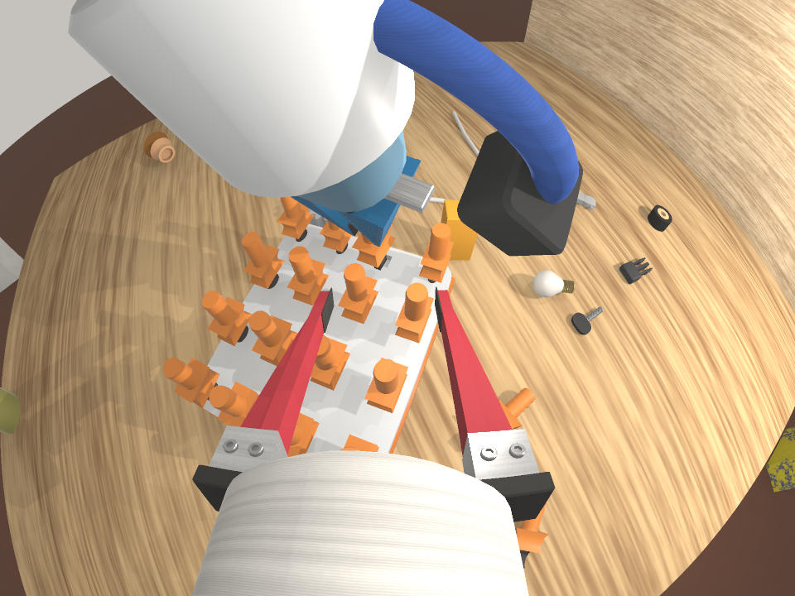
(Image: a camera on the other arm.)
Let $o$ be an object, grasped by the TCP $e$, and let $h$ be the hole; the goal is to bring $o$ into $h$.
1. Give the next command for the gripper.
Tilt the object's upper end 7 degrees right and 2 degrees farther from the camera, pivoting on its bottom. Turn it 7 degrees counterclockwise, as seen from its upper end. Move the object 4.3 mm right and 10.8 mm farther from the camera. Then guide it straight in.
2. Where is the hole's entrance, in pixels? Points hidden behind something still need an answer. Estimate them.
(386, 260)
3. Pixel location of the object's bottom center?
(380, 264)
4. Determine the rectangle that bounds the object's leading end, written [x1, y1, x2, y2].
[374, 257, 386, 270]
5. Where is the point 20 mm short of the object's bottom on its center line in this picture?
(376, 248)
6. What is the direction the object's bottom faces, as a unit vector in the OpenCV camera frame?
[0.11, 0.44, 0.89]
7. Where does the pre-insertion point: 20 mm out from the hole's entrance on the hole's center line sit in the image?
(385, 245)
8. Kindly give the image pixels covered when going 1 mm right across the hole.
1.3
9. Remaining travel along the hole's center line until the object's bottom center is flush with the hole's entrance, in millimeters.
11.5 mm
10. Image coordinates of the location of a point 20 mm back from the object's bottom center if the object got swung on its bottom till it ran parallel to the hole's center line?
(379, 247)
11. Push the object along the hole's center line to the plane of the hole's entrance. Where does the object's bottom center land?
(381, 272)
